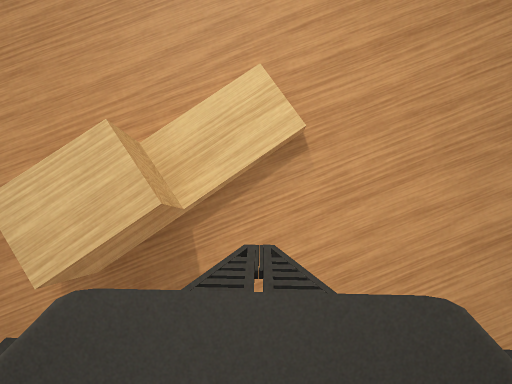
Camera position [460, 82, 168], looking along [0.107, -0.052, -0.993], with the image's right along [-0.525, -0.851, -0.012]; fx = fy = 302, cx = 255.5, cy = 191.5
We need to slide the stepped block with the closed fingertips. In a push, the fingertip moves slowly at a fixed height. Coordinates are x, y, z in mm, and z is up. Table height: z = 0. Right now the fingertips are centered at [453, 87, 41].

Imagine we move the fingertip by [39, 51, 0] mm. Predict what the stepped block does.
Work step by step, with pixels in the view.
The push goes from [259, 248] to [105, 233].
In the view, it goes mostly left.
The center of mass is at [134, 187]. Projected to the push's height, it's at [112, 180].
The push's line passes below the center of mass.
Pushing left, below the center of mass, turns it clockwise.
Answer: It slides, and turns clockwise by about 10° (seen from above).

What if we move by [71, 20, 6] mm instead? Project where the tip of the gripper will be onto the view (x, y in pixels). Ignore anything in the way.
[127, 126]

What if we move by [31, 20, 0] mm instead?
[180, 210]

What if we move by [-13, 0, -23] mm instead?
[273, 269]

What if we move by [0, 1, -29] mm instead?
[258, 245]

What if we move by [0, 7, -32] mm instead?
[247, 252]

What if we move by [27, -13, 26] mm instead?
[250, 165]
